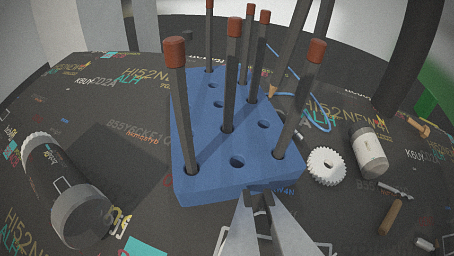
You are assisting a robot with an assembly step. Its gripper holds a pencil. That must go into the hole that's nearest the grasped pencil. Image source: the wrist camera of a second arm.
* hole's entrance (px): (263, 123)
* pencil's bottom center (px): (268, 100)
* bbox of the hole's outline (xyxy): [257, 118, 270, 127]
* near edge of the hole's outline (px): (262, 127)
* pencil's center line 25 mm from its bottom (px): (276, 78)
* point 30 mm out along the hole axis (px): (269, 101)
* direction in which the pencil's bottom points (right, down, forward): [-0.15, 0.64, 0.76]
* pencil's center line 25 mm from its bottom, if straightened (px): (273, 77)
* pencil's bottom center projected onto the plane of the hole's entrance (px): (261, 126)

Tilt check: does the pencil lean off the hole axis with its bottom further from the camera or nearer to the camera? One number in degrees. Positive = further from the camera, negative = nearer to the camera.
2

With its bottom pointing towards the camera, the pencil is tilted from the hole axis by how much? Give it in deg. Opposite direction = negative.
-2

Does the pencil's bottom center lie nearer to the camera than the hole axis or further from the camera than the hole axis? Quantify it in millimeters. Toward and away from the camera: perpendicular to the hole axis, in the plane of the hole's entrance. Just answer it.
5.6 mm nearer

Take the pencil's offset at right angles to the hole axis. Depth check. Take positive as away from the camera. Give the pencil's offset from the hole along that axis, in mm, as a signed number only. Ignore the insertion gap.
-5.6

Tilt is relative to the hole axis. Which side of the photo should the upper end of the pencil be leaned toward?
The left.

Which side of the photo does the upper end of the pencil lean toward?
The right.
